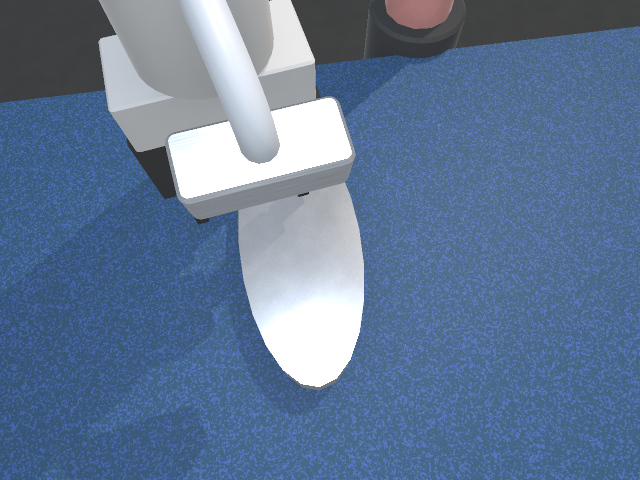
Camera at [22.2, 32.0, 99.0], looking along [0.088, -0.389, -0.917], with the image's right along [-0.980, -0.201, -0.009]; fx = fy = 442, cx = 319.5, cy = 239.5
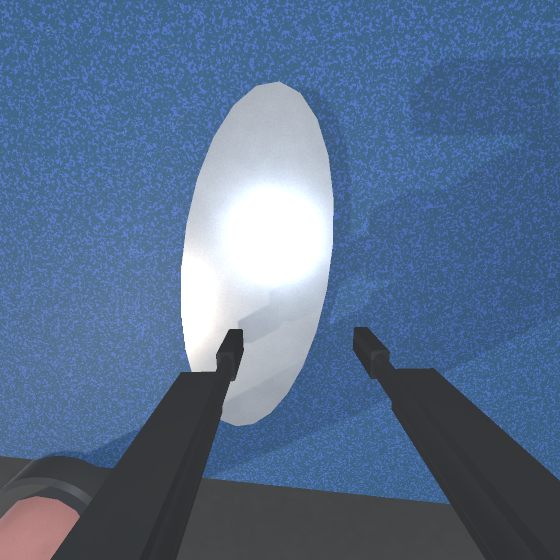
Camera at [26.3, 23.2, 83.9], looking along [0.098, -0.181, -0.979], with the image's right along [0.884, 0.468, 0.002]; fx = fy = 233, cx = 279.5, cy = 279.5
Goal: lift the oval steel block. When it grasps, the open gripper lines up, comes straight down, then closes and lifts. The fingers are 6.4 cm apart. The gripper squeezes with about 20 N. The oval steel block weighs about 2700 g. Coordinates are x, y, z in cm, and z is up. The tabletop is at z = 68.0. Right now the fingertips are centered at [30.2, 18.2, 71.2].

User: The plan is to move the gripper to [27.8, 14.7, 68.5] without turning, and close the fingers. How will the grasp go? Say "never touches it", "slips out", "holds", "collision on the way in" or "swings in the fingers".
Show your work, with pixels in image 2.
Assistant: Open fingertips: [197, 348] and [286, 347]
Their height above the table: 0.5 cm
Way in: a finger hits the oval steel block at [289, 372].
Answer: collision on the way in

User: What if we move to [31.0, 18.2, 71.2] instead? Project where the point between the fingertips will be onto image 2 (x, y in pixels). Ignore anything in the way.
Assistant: [310, 345]

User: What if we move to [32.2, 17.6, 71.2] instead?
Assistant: [322, 362]

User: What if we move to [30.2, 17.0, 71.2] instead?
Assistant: [288, 356]
